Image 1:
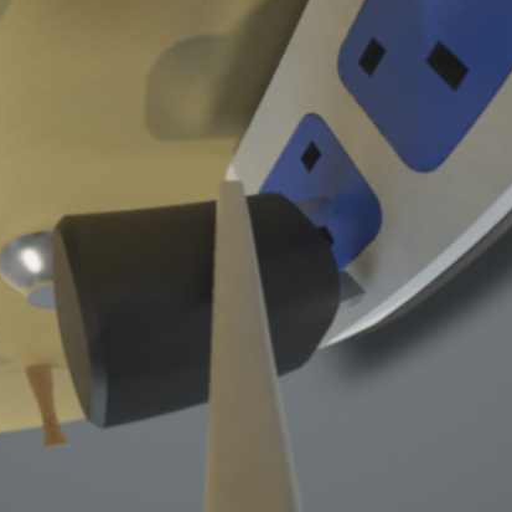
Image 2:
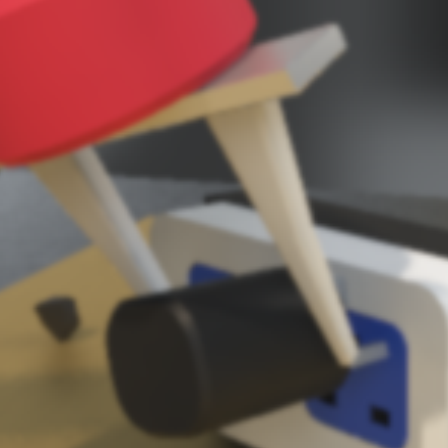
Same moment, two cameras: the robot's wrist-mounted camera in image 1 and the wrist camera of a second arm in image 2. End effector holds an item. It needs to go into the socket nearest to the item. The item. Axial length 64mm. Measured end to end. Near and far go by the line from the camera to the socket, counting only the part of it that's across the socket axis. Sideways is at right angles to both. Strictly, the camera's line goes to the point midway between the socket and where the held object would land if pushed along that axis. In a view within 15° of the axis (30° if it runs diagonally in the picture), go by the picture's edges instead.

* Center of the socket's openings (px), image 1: (309, 209)
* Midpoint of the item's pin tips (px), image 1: (335, 266)
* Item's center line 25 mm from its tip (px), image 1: (251, 292)
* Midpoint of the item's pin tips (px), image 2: (348, 317)
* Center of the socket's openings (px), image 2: (353, 375)
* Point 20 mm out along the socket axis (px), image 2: (299, 393)
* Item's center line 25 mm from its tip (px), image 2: (278, 335)
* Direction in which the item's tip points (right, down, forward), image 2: [0.66, -0.20, 0.73]
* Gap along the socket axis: 2 mm
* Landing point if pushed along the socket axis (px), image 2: (352, 315)
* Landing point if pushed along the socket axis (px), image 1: (340, 264)
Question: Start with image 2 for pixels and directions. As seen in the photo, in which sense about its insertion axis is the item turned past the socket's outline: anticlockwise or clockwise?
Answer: anticlockwise
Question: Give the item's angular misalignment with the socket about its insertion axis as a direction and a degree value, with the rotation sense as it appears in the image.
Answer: anticlockwise 16 deg
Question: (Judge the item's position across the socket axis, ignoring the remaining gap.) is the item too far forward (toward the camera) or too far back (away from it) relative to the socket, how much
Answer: too far forward, 8 mm
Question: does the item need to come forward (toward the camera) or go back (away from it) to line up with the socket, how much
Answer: back, 8 mm
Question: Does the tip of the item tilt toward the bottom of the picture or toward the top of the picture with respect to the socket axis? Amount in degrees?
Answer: 1 degree down
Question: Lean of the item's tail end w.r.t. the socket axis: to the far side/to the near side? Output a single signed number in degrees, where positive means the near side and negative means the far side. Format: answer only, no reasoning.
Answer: 0
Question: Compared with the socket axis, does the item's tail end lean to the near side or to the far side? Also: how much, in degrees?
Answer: 0 degrees
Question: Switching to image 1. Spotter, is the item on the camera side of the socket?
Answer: Yes
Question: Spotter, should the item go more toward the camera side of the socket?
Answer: No
